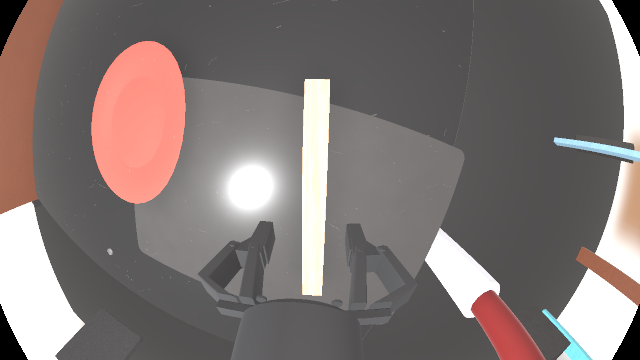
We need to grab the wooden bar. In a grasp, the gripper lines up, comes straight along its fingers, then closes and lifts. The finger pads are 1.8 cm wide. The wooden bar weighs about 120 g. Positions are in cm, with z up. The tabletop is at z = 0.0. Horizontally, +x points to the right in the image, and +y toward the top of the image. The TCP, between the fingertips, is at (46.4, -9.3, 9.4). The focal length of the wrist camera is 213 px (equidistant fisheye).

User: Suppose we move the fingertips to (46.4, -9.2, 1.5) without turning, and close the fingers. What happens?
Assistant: It's held firmly, and lifts cleanly.

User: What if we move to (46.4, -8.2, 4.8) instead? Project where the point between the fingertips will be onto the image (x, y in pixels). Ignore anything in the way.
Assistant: (312, 199)

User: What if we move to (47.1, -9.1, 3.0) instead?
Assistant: (319, 202)

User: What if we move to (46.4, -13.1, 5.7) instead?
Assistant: (312, 249)

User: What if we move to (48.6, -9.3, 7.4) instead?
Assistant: (336, 221)

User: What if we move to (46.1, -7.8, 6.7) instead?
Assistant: (307, 202)

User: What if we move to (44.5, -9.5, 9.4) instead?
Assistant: (285, 233)

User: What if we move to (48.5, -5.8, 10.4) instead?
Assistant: (338, 191)
